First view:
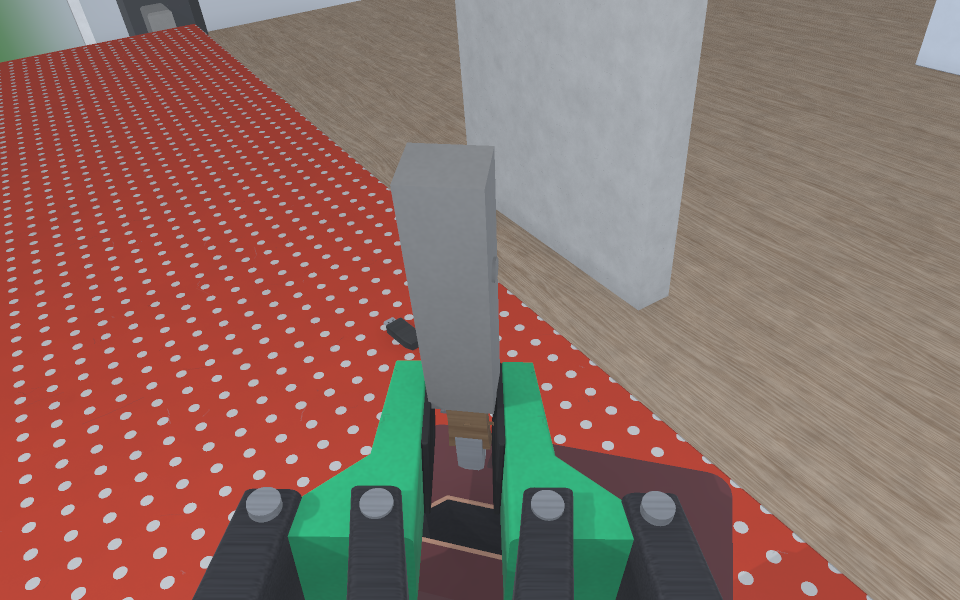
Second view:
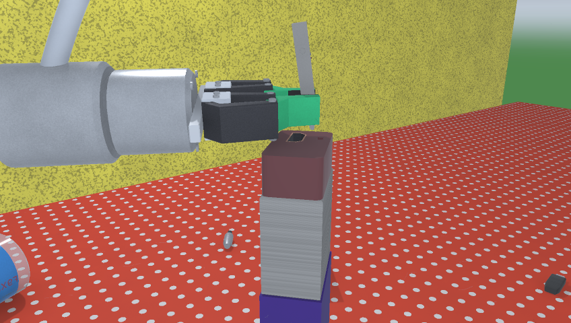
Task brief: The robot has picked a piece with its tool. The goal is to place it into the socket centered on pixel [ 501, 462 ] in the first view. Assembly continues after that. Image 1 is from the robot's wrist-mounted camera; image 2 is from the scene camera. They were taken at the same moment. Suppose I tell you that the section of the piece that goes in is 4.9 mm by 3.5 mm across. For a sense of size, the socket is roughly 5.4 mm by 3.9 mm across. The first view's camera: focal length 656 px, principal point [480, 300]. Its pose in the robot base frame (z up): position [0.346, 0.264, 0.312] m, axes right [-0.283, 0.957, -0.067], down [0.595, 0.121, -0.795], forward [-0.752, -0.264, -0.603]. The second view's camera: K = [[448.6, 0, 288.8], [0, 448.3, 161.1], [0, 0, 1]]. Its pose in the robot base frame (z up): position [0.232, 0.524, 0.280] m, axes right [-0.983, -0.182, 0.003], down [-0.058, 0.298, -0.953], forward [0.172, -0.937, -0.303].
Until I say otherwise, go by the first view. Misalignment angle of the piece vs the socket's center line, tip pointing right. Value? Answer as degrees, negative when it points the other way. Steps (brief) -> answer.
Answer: Tip at [472, 465]
50 mm back along its center line: [454, 279]
If it were straight, that would be at [448, 249]
The difference has a component of 4.8 px right
At about 6.92 px/mm, that's 4.8 / 6.92 = 0.7 mm
Its rear end leans asin(0.7 / 50) = 1° that way, so its tip points left
Answer: -1
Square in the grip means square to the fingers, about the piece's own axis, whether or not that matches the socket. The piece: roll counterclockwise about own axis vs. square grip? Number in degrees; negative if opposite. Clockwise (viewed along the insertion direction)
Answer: -8
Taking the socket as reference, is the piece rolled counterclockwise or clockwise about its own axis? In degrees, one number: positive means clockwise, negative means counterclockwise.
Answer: -8
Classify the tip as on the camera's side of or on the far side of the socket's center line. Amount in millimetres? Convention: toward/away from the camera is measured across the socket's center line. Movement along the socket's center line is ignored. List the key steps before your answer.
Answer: The first view: tip at [472, 465], socket at [501, 462]
The second view: tip at [312, 129], socket at [320, 138]
Let g be the gap along the axis, d the offset away from the first view's camera, and s the offset to the right in the first view
s ≈ -5.8 mm
In the first view it looks -0.2 mm out along the axis: 0.63 g + 0.78 d + 0.03 s = -0.2
In the second view it looks 6.0 mm out along the axis: 0.97 g + 0.06 d - 0.25 s = 6.0
Solving: g = 4.9 mm, d = -4.0 mm
Answer: camera's side, 4.0 mm
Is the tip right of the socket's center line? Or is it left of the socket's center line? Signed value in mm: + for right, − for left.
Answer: -5.8
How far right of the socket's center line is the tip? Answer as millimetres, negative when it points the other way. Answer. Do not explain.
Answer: -5.8
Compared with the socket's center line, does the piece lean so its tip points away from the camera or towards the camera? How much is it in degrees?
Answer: away, 8°
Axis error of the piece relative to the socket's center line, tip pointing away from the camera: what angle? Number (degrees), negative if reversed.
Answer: 8
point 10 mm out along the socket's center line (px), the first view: [499, 429]
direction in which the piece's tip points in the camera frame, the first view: [0.04, 0.70, 0.71]
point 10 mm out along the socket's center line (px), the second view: [320, 123]
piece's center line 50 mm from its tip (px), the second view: [303, 53]
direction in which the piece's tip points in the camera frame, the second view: [0.14, 0.93, 0.34]
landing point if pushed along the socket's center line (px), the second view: [312, 136]
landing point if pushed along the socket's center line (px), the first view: [474, 481]
